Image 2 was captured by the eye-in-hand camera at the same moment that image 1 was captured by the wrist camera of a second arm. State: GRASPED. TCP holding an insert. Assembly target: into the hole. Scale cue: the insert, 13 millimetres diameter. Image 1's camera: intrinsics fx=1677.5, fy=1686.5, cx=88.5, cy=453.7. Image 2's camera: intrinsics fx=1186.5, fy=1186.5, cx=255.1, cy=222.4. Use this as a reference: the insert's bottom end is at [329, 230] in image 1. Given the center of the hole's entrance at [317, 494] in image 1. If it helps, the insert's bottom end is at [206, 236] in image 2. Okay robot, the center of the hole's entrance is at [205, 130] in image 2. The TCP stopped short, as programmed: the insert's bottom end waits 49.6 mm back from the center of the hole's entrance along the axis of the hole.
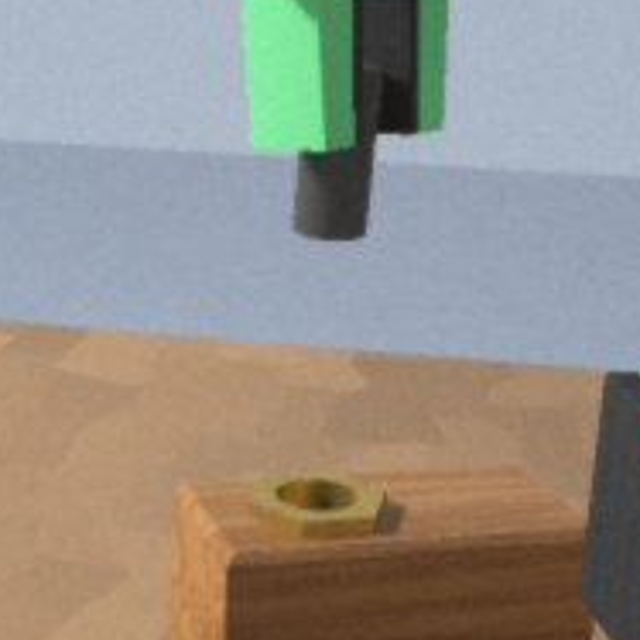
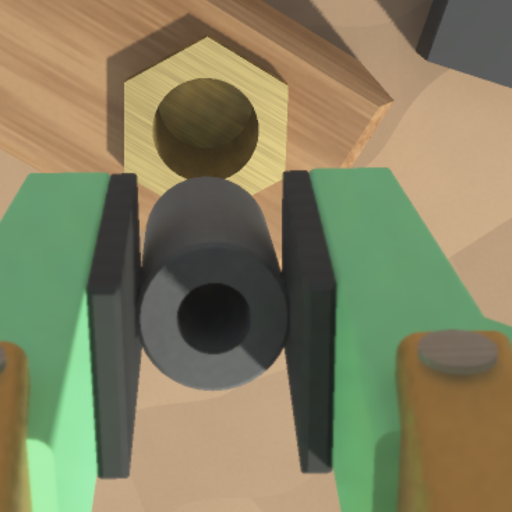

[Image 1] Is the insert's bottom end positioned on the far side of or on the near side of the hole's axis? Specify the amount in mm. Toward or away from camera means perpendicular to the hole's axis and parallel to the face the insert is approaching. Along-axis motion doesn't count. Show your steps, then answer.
Leading end at [329, 230], hole at [317, 494]
Gap along the axis ≈ 49.6 mm
Pushed straight in, it lands at [311, 493]
Its miss has a component of 1.6 px to the far side
Scale that way ≈ 1.99 px/mm
Offset = 1.6 / 1.99 = 0.8 mm
So: Far side, 0.8 mm
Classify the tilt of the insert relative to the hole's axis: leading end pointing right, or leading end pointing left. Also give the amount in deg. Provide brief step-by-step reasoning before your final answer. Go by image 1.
Leading end at [329, 230]
10 mm back along its center line: [334, 174]
If it were straight, that would be at [333, 174]
The difference has a component of 1.4 px right
At about 5.8 px/mm, that's 1.4 / 5.8 = 0.2 mm
Its back end leans asin(0.2 / 10) = 1° that way, so its leading end points left
So: Left, 1°
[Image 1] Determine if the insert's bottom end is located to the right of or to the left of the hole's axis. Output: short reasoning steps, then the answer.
Leading end at [329, 230], hole at [317, 494]
Gap along the axis ≈ 49.6 mm
Pushed straight in, it lands at [311, 493]
Its miss has a component of 5.6 px left
Scale that way ≈ 5.41 px/mm
Offset = 5.6 / 5.41 = 1.0 mm
So: Left
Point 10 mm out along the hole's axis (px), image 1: [320, 444]
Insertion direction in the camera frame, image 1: [-0.02, 0.94, 0.35]
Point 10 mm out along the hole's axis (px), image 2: [205, 145]
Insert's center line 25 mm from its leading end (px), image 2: [212, 306]
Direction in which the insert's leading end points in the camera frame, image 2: [-0.06, -0.23, 0.97]
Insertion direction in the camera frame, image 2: [-0.04, -0.28, 0.96]
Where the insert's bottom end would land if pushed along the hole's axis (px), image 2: [206, 139]
